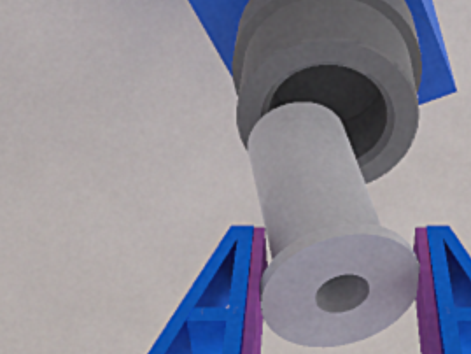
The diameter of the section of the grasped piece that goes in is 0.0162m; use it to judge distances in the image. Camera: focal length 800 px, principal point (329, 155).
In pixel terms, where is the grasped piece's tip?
(296, 142)
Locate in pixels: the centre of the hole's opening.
(327, 120)
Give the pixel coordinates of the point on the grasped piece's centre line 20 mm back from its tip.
(321, 226)
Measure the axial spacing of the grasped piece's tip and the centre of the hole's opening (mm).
1.8
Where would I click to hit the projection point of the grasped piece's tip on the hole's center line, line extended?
(327, 126)
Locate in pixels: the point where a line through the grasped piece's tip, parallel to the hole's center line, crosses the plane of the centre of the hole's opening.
(296, 136)
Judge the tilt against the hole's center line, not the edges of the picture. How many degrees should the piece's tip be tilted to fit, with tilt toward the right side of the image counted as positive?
11.9°
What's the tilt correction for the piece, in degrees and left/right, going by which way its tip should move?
11.9° right
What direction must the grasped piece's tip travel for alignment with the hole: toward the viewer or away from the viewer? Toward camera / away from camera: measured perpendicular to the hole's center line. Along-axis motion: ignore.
Toward
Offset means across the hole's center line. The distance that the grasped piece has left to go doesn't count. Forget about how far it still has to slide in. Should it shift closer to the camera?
Yes
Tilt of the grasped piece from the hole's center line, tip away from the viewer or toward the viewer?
Toward
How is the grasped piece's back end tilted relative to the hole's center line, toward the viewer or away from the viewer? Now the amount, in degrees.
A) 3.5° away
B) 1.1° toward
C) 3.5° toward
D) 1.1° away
A
